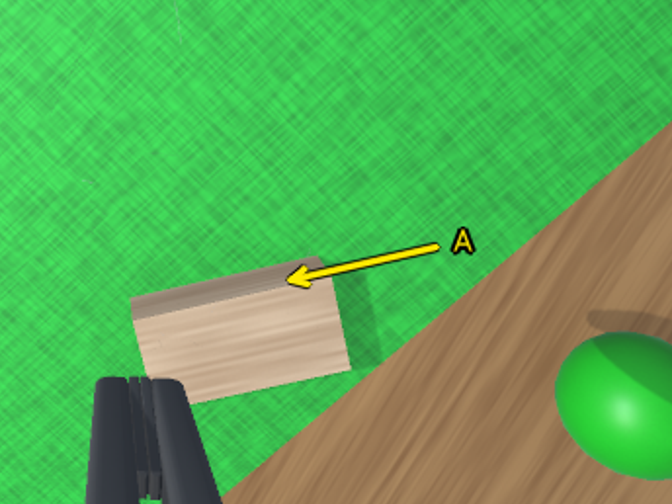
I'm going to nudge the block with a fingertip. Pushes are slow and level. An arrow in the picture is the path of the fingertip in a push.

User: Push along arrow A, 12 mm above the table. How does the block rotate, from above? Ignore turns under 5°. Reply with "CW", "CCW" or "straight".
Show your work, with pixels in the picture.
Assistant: The push goes from [436, 247] to [291, 279].
In the picture, it goes mostly left.
The center of mass is at [237, 332]. Projected to the push's height, it's at [239, 337].
The push's line passes above the center of mass.
Pushing left, above the center of mass, turns it counterclockwise.
Answer: CCW
